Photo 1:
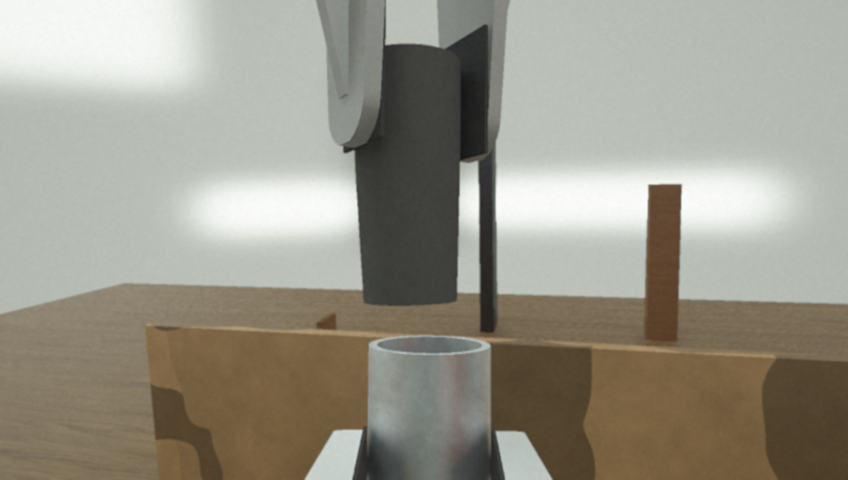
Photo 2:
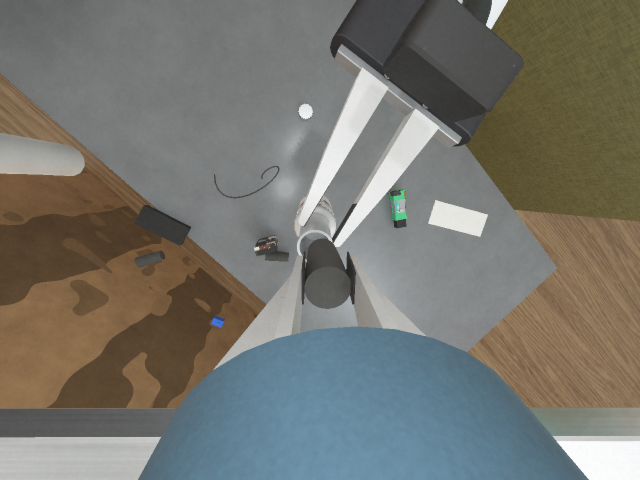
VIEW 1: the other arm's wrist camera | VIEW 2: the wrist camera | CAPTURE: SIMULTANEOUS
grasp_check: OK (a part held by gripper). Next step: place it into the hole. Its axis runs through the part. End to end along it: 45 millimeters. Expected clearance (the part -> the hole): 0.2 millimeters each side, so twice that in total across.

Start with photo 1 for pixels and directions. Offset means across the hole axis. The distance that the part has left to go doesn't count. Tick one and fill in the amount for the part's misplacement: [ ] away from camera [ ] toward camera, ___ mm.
Toward camera, 2.1 mm
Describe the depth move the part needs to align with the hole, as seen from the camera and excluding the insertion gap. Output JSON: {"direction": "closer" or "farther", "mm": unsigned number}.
{"direction": "farther", "mm": 2.1}
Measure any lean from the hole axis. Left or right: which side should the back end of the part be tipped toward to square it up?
Right
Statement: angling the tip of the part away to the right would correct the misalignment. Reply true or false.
false
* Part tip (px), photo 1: (410, 300)
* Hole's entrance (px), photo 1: (429, 344)
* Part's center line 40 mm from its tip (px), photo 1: (406, 90)
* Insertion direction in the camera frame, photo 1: [-0.01, 1.00, -0.04]
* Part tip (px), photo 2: (322, 252)
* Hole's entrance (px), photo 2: (315, 247)
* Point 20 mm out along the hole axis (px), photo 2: (315, 259)
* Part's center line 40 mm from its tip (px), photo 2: (327, 283)
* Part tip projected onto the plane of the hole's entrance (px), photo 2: (321, 247)
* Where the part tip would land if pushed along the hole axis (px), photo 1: (410, 345)
